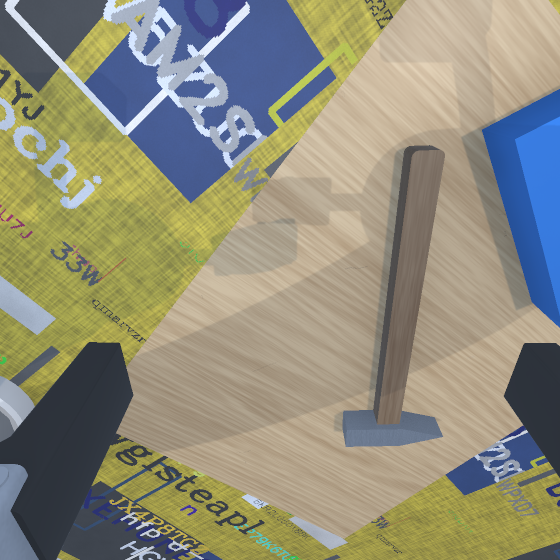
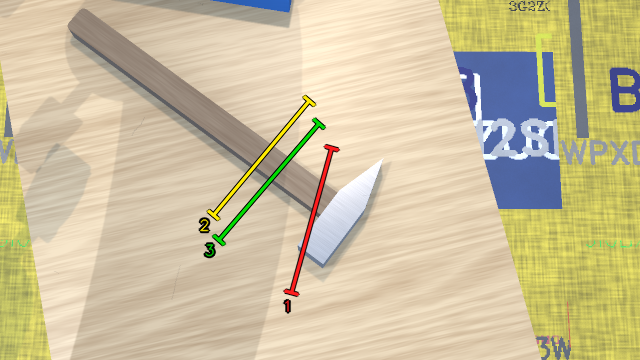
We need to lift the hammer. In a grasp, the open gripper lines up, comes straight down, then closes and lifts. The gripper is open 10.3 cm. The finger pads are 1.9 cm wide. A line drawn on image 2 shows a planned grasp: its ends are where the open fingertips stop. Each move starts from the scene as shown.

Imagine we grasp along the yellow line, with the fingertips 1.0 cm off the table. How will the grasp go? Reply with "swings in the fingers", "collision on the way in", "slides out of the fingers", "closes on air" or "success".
success

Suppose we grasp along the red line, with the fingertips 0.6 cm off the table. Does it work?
Yes.

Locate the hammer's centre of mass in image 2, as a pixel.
[317, 201]
